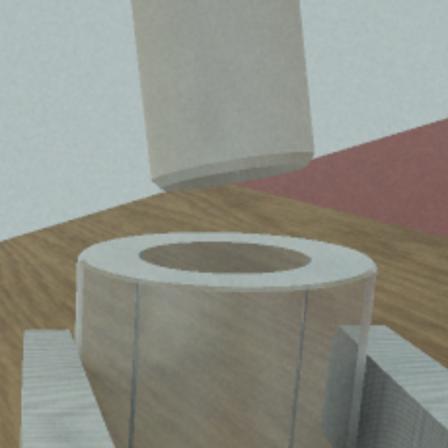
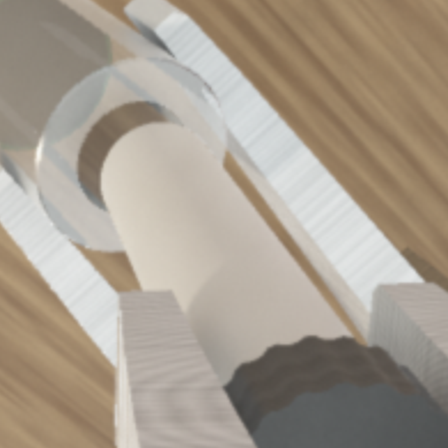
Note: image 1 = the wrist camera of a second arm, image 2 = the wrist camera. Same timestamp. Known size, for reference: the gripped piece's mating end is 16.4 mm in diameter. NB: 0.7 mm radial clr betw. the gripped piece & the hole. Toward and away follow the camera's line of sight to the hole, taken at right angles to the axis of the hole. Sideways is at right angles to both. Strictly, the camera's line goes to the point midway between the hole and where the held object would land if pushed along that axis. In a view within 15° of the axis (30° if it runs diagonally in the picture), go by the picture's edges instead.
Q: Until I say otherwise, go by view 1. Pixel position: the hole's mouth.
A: (223, 256)

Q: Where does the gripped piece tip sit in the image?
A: (232, 177)

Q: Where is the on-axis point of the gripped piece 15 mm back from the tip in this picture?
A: (216, 29)

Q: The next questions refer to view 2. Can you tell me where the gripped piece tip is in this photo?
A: (156, 177)

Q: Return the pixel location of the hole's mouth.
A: (132, 158)

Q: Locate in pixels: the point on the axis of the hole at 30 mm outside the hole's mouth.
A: (218, 234)

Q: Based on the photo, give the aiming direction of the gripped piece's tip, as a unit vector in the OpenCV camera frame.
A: [0.02, -0.41, 0.91]

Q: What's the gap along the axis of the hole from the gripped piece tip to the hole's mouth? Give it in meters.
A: 0.0082 m

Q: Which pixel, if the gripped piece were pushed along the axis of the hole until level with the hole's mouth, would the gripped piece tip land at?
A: (135, 158)

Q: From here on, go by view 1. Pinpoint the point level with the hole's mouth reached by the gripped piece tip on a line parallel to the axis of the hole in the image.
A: (226, 256)

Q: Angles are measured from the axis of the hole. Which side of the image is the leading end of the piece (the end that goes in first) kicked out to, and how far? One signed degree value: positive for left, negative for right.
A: -10°

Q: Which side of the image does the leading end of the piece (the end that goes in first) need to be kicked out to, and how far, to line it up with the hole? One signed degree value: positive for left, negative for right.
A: 10°

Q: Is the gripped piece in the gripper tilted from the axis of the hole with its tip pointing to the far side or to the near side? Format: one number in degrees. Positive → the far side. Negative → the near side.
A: -12

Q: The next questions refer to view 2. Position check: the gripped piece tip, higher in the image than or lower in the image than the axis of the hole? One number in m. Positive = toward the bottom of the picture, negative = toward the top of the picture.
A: -0.0003
